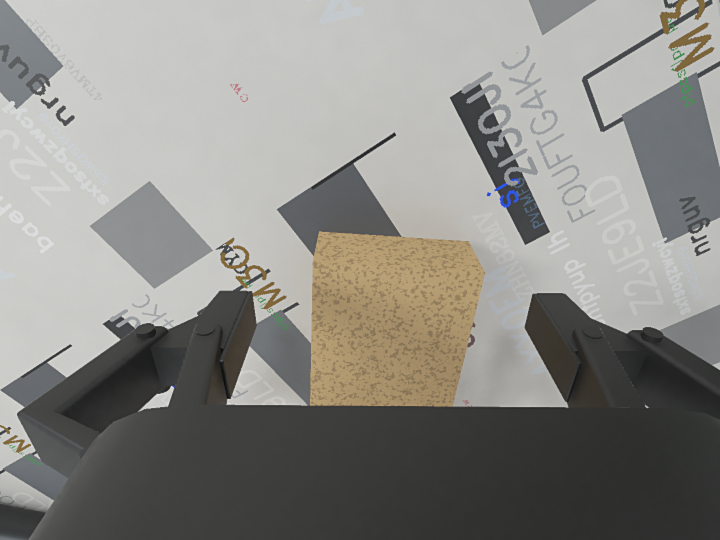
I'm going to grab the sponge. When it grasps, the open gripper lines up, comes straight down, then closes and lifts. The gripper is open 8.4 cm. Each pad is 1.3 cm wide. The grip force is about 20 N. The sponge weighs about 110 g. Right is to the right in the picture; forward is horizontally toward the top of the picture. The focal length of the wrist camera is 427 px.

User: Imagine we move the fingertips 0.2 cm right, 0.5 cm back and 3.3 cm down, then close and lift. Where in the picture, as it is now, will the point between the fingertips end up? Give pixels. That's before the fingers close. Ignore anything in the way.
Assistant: (391, 271)

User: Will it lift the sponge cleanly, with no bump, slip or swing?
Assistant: Yes
